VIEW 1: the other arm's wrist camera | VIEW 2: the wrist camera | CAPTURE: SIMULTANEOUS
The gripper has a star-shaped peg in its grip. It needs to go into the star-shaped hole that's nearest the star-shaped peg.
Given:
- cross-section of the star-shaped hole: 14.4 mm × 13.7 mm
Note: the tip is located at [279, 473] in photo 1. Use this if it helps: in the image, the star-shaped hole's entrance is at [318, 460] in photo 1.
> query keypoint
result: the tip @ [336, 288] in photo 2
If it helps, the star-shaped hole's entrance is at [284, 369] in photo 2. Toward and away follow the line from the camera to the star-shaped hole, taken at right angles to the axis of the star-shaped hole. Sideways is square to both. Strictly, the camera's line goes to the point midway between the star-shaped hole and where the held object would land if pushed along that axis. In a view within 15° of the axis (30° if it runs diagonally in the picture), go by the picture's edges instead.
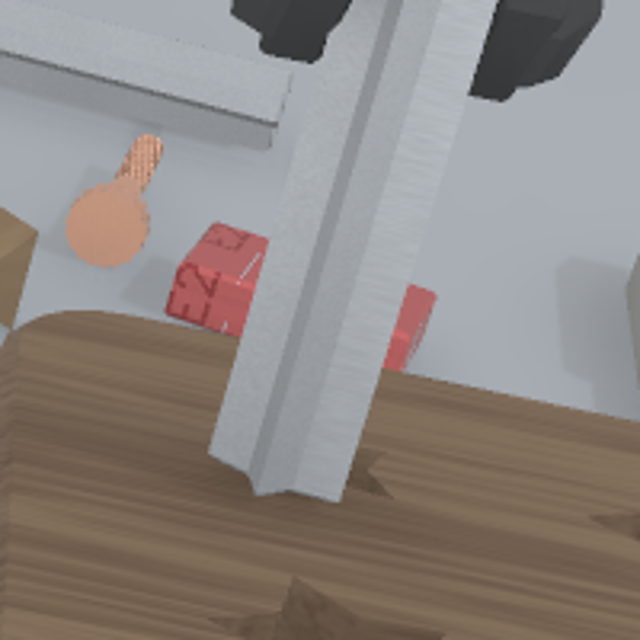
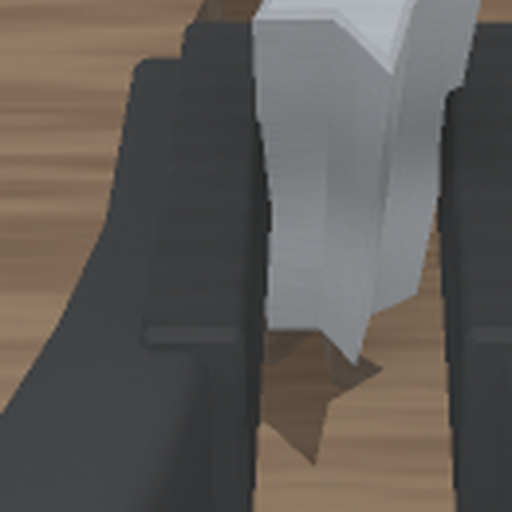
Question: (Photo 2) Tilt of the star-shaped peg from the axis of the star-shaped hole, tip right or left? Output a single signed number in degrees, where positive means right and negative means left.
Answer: -1
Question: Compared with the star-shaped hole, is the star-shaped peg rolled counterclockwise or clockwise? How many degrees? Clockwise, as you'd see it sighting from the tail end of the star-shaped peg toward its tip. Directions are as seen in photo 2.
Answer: 5° clockwise
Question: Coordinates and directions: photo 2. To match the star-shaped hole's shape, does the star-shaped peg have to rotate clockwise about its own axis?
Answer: No
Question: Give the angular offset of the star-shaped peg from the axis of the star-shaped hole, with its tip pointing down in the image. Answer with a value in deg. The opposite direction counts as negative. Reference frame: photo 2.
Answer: 0
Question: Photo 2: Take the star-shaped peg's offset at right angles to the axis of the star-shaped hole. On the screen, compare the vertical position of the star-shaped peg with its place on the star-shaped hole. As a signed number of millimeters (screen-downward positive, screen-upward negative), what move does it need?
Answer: +6 mm
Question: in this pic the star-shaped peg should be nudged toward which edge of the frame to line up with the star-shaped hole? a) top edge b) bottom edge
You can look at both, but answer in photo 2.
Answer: b
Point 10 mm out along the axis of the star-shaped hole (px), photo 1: [354, 356]
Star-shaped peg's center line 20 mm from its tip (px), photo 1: [345, 257]
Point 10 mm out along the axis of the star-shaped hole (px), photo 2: [280, 341]
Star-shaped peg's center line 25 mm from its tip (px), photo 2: [343, 198]
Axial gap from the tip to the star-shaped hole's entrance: 1 mm
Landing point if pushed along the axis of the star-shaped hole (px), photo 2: [336, 291]
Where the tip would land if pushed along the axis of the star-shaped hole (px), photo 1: [276, 482]
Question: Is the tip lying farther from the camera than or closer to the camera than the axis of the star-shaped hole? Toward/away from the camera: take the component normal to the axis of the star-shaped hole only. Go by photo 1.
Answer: Closer
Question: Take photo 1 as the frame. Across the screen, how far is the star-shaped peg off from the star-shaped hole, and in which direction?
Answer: 3 mm to the left
